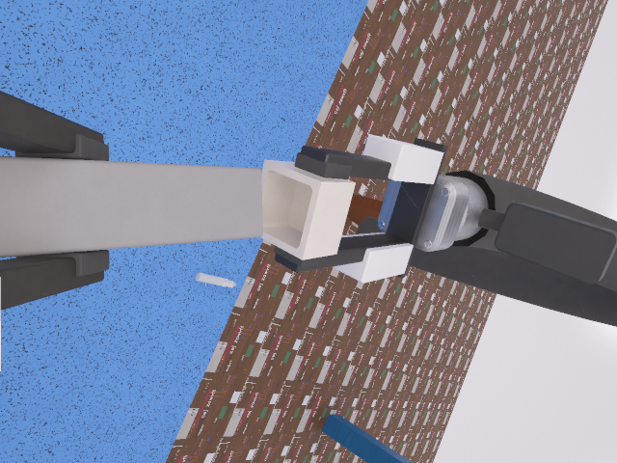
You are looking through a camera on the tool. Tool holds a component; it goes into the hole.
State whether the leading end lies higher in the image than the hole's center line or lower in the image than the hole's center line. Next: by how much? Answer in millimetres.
higher, 2.6 mm

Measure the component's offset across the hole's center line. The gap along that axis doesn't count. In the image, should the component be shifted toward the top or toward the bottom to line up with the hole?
Toward the bottom
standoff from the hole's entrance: 23.5 mm
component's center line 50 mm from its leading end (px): (114, 205)
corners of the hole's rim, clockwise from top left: (267, 168), (313, 187), (298, 250), (255, 227)
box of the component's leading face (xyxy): [225, 167, 263, 237]

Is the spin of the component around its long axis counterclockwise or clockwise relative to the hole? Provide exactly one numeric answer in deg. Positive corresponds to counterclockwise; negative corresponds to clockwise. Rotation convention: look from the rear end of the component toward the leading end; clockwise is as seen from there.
20

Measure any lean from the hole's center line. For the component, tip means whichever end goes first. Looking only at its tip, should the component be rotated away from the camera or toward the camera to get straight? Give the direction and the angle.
Away from the camera, 8°
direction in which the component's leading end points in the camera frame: [0.75, -0.06, 0.65]

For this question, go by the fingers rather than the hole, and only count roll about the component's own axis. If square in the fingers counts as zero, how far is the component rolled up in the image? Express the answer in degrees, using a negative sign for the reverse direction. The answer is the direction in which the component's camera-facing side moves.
0
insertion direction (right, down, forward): [0.65, -0.06, 0.76]
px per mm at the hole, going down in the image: 2.3
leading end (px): (243, 203)
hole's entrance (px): (282, 208)
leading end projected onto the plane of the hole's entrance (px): (283, 202)
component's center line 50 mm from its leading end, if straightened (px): (123, 206)
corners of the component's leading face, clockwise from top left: (225, 172), (261, 167), (263, 237), (227, 235)
